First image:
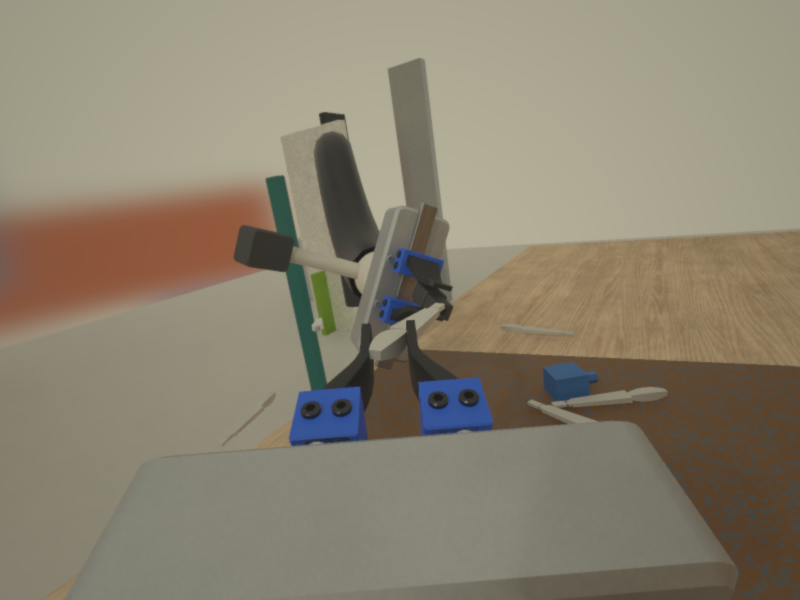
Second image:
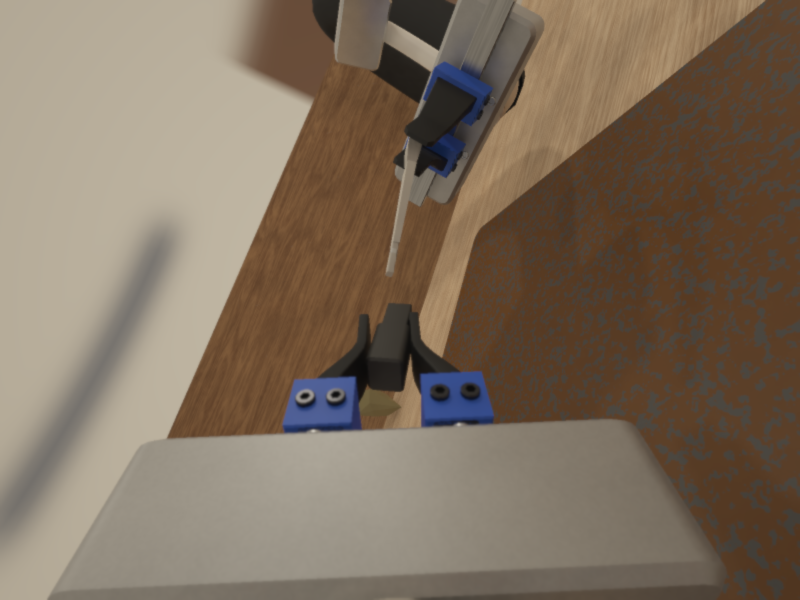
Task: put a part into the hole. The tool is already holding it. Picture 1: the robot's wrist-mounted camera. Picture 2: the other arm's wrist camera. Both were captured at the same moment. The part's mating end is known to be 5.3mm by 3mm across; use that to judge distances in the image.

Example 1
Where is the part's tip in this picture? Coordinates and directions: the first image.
[439, 306]
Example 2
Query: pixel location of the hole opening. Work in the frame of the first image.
[441, 311]
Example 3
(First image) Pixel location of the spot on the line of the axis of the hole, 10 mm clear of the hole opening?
[447, 317]
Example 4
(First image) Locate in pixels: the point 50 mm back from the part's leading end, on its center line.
[408, 329]
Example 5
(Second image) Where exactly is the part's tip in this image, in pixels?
[389, 274]
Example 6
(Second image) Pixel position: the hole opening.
[400, 315]
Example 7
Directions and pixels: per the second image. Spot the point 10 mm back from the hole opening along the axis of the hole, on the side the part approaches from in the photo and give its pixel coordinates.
[403, 301]
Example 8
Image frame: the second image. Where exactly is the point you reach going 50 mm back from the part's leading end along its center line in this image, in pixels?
[407, 179]
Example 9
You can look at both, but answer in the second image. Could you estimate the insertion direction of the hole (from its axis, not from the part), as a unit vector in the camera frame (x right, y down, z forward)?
[-0.15, 0.54, -0.83]
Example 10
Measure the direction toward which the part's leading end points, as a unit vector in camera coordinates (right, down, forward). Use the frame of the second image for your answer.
[-0.16, 0.92, -0.37]
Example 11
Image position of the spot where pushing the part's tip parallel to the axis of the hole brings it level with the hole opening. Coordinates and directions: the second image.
[382, 293]
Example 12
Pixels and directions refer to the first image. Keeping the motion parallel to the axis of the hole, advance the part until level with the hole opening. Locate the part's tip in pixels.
[430, 296]
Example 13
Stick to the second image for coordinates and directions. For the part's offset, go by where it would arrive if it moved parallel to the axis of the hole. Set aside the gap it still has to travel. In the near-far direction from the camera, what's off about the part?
It's too near the camera.
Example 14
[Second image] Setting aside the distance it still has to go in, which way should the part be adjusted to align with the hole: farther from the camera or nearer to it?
Farther
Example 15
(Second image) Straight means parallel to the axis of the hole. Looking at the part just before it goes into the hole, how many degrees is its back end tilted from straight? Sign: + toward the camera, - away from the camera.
+34°
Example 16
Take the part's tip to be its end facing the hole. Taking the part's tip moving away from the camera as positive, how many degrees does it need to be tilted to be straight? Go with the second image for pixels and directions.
-34°
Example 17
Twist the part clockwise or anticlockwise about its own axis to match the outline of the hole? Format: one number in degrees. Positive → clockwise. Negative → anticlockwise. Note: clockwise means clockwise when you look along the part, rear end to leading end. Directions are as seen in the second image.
19
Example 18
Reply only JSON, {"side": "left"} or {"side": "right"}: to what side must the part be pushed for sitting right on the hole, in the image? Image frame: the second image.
{"side": "right"}
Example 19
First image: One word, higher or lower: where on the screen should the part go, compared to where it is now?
lower
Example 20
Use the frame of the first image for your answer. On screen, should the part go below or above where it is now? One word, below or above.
below
